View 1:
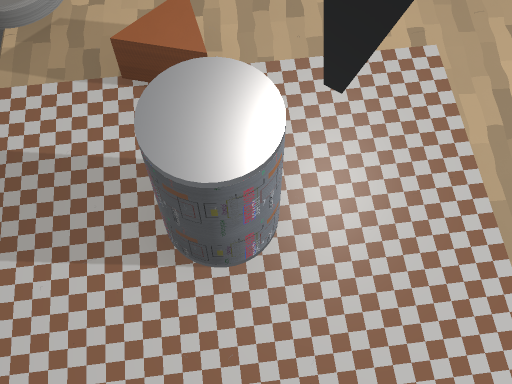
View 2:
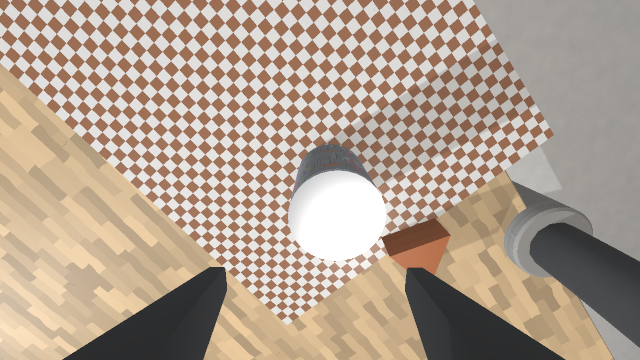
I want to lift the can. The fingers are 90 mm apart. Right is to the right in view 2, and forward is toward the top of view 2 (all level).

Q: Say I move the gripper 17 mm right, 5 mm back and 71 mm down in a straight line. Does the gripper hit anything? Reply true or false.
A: false
